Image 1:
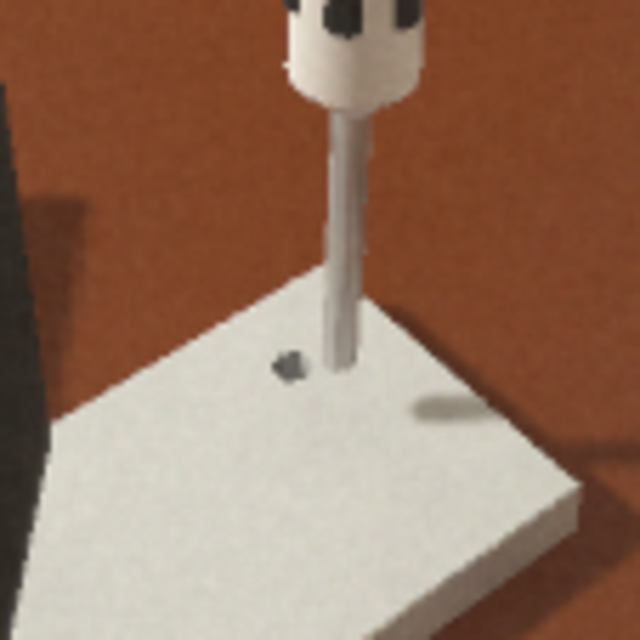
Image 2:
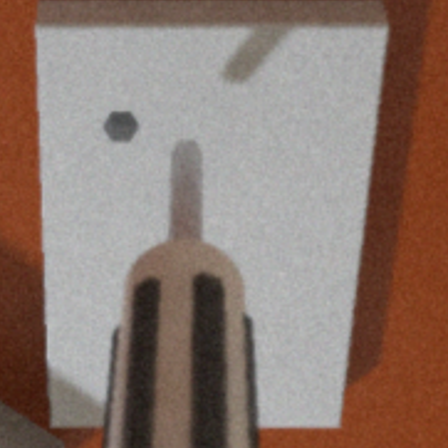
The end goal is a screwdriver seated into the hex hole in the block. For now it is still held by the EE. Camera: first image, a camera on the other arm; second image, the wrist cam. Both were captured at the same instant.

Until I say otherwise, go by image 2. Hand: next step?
Swing the screwdriver's rear end 2° right and 6° farther from the camera, pivoting on its tip. Move the screwdriver 7.0 mm left. Then push it straight in.
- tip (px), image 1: (339, 362)
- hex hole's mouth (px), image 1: (292, 366)
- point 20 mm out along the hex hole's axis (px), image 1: (286, 219)
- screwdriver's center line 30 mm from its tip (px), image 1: (352, 101)
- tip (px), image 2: (186, 152)
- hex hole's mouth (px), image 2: (121, 126)
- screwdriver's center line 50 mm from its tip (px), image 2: (181, 389)
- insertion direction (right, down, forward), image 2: [0.00, -0.68, 0.73]
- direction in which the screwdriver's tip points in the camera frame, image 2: [0.05, -0.60, 0.80]
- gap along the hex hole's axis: 6.5 mm
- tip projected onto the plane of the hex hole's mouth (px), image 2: (184, 124)
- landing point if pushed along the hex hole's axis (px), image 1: (340, 408)
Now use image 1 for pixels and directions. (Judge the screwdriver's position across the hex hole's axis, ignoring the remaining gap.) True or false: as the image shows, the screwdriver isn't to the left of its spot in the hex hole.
True
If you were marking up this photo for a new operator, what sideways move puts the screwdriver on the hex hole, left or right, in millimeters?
Left, 4.5 mm
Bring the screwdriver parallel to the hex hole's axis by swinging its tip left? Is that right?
no
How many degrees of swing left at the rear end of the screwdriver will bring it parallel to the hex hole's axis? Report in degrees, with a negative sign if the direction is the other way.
3
